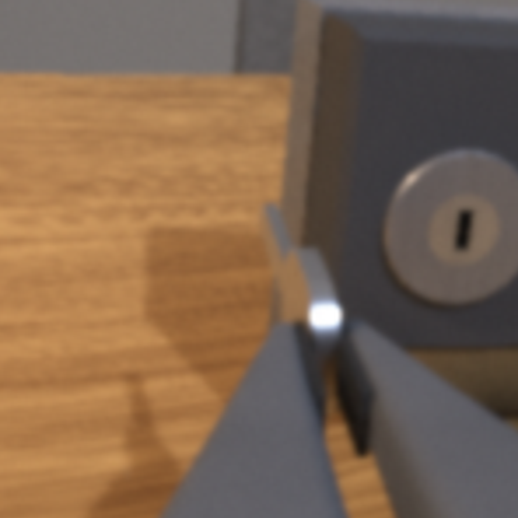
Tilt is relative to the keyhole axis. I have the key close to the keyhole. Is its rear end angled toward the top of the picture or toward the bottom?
Bottom

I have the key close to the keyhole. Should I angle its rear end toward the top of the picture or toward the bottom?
Top

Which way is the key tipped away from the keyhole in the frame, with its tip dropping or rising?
rising

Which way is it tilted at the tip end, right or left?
left

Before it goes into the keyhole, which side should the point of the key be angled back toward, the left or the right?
It should be angled back toward the right.

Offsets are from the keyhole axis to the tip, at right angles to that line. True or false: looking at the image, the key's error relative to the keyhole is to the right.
False

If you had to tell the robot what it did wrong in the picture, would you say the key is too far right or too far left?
I'd say it's too far left.

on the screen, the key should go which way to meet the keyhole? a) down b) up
a
